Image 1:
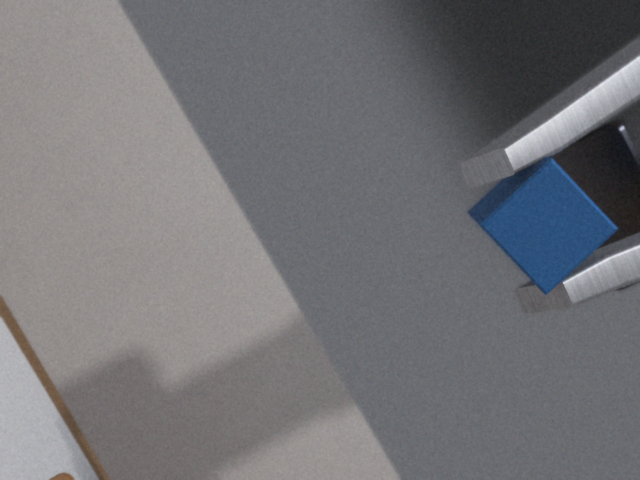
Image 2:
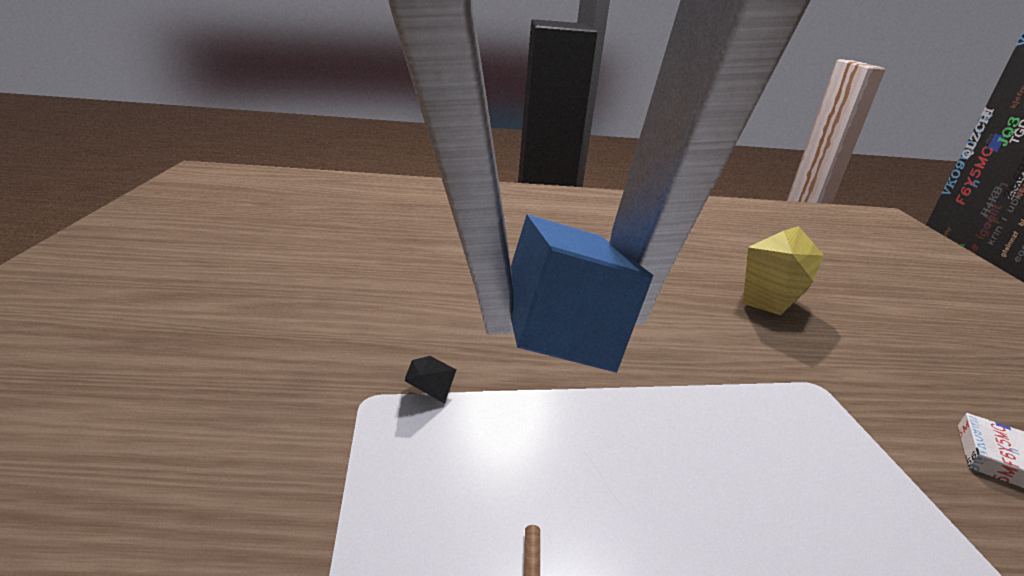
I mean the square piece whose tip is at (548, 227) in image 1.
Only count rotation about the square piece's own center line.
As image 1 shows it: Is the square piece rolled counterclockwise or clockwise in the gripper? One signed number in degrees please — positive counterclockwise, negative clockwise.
19.4
